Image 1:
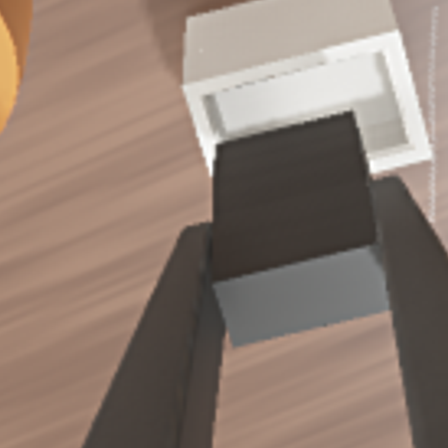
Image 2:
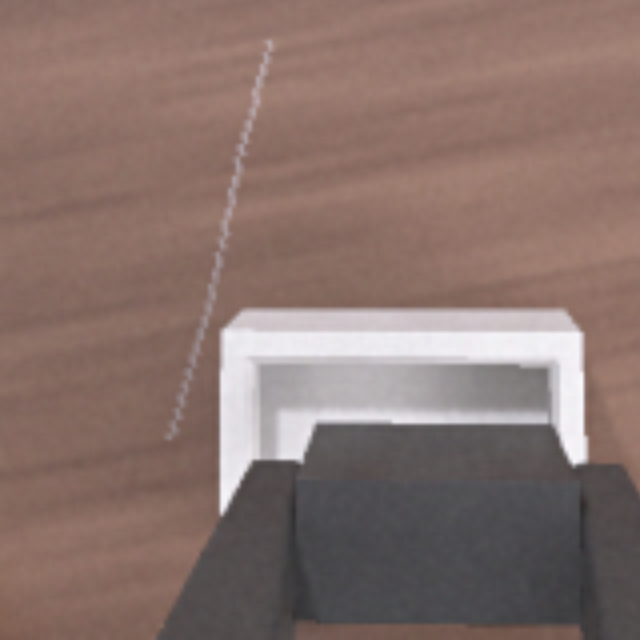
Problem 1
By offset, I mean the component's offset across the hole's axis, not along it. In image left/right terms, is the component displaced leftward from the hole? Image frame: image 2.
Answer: No
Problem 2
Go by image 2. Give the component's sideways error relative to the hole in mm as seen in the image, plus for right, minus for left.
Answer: +3 mm
